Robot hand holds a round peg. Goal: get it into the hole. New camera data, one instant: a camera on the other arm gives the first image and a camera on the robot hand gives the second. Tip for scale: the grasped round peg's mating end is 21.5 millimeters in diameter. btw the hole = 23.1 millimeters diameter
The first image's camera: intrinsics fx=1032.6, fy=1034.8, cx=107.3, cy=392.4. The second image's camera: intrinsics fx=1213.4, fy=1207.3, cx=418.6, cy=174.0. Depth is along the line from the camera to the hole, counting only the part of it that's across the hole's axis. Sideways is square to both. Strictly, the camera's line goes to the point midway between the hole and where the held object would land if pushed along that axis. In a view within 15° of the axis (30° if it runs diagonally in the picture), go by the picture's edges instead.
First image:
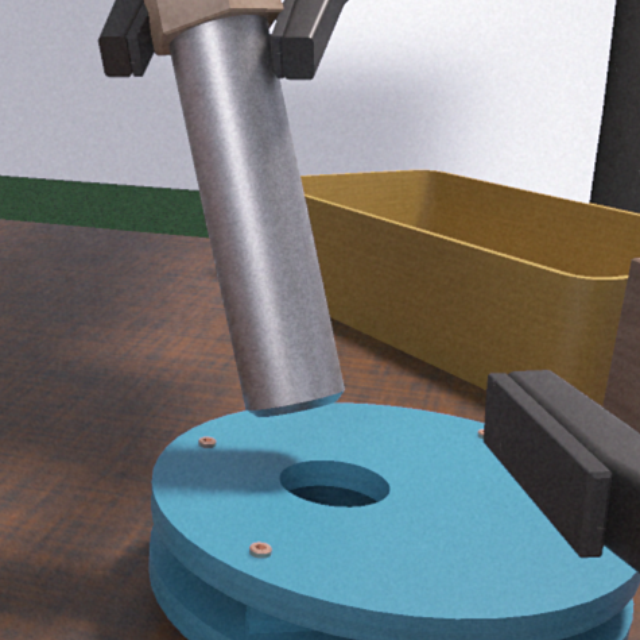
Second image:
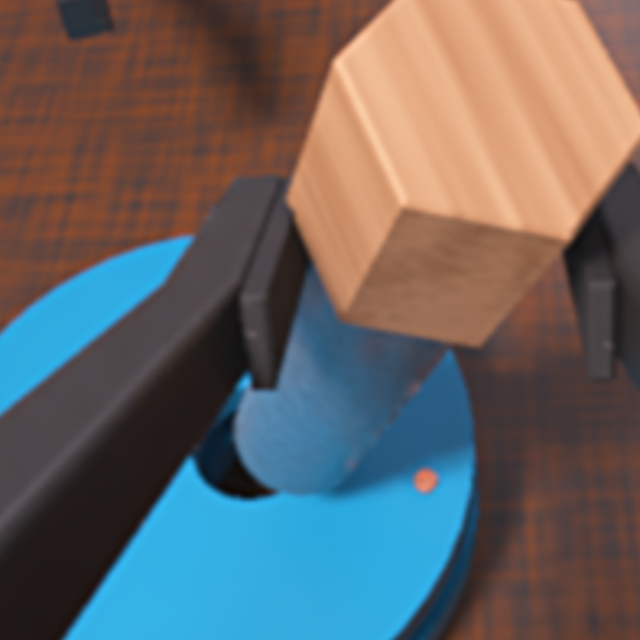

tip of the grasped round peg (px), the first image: (296, 408)
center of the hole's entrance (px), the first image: (334, 482)
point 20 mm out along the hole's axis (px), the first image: (343, 394)
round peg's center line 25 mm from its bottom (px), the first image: (272, 295)
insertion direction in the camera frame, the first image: [-0.02, 0.94, 0.35]
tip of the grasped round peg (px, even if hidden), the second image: (299, 433)
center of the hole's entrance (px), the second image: (256, 440)
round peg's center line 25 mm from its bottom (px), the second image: (326, 387)
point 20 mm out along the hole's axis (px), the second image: (234, 381)
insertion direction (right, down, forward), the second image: [0.08, 0.65, 0.75]
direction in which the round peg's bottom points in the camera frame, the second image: [-0.24, 0.46, 0.85]
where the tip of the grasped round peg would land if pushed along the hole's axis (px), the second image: (310, 470)
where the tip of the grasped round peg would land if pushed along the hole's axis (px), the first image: (291, 463)
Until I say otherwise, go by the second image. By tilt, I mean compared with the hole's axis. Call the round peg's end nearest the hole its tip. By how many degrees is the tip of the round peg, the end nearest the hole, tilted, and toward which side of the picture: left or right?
13° to the left
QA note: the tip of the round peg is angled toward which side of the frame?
Left
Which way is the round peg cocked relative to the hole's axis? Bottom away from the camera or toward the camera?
away
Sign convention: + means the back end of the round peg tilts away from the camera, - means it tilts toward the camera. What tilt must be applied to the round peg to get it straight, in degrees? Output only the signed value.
+19
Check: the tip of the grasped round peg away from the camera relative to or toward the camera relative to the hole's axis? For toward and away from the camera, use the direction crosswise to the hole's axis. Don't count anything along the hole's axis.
toward
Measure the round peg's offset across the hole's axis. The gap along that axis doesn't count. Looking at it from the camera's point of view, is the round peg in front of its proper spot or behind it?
front
